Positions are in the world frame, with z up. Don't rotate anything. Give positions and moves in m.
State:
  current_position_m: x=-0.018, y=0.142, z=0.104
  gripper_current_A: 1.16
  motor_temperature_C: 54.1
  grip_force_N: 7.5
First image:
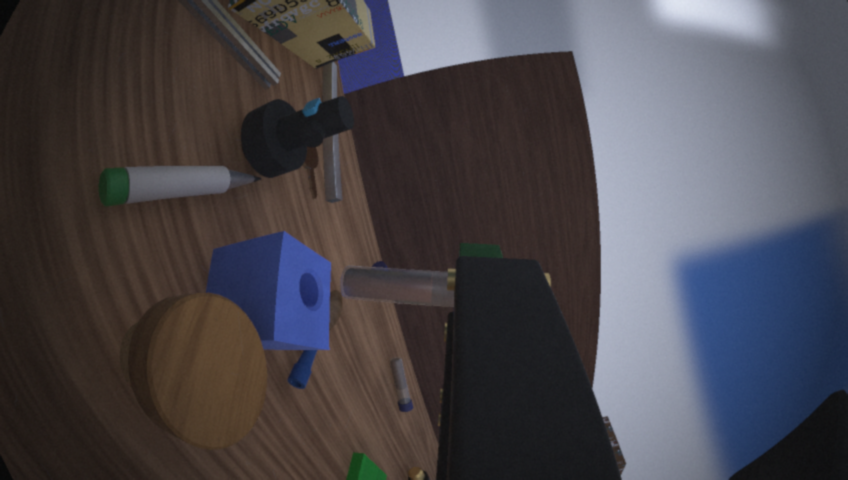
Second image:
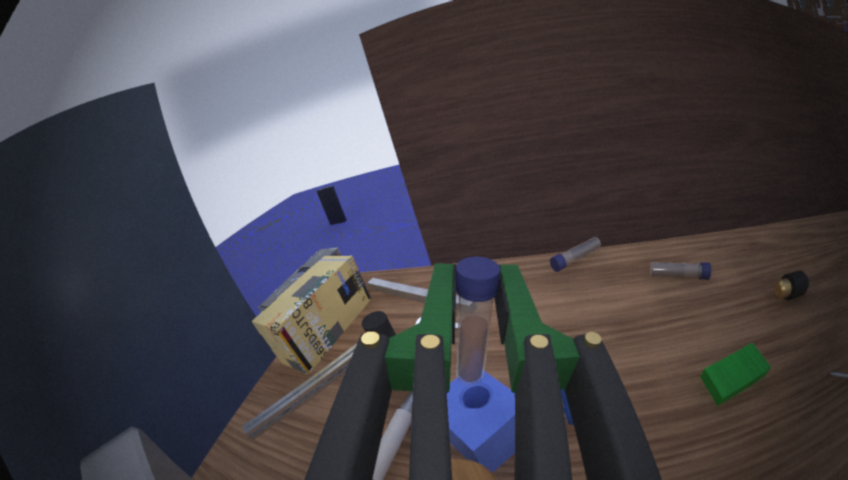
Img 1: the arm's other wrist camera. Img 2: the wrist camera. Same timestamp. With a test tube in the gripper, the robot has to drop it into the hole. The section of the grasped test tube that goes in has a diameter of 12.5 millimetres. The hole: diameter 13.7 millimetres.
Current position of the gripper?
x=-0.018, y=0.142, z=0.104
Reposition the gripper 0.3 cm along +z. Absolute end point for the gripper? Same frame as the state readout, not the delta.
x=-0.018, y=0.142, z=0.107
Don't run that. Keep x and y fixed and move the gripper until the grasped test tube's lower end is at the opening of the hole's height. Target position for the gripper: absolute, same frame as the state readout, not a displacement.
x=-0.018, y=0.142, z=0.090
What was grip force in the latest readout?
7.5 N
